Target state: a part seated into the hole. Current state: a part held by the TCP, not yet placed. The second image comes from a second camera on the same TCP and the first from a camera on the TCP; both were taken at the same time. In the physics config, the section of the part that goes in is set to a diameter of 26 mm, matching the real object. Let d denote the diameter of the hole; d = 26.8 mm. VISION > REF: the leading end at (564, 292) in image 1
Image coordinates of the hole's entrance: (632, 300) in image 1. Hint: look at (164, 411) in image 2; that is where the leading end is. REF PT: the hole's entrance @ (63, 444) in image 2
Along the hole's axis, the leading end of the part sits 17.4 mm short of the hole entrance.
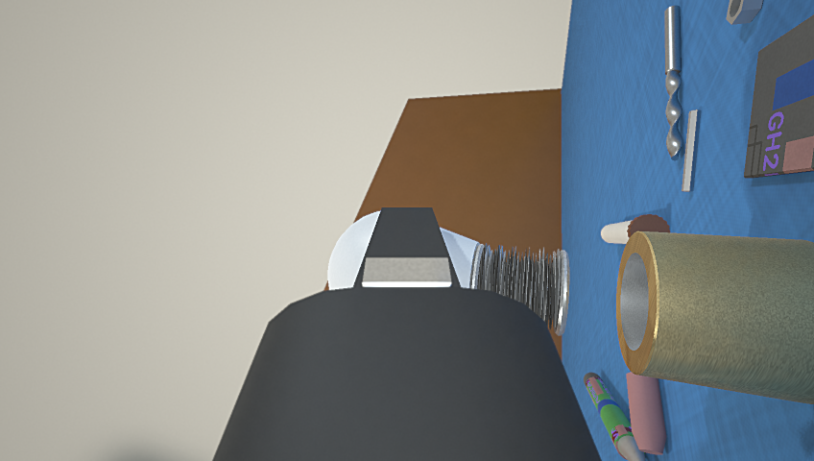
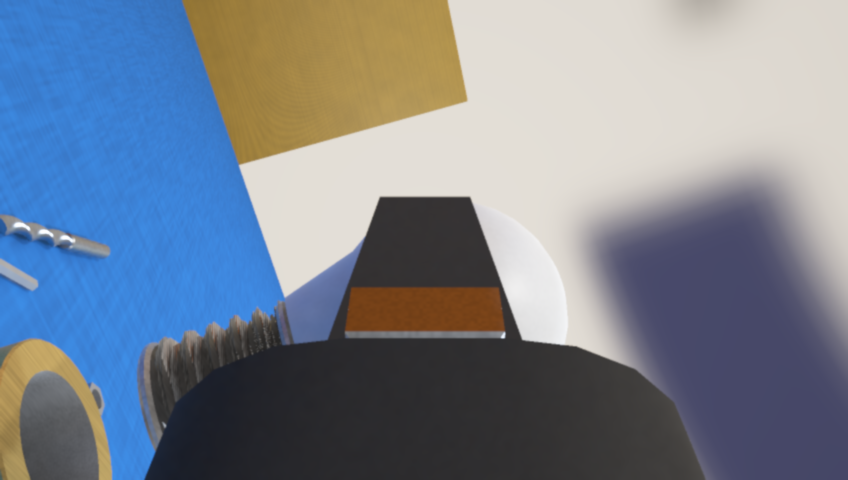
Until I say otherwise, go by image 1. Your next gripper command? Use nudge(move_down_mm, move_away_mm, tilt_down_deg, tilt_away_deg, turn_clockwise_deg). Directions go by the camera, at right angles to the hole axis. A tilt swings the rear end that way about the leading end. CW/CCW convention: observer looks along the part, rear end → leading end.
nudge(0.1, 0.2, 0, 0, 0)
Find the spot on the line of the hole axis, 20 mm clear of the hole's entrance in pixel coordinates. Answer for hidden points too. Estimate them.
(555, 291)
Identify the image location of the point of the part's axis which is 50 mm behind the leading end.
(405, 275)
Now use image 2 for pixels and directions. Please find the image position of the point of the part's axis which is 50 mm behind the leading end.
(428, 322)
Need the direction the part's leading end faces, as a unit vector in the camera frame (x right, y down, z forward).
[-0.94, 0.30, -0.16]
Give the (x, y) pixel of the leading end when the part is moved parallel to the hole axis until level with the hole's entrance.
(63, 445)
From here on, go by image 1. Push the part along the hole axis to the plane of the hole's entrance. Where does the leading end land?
(633, 300)
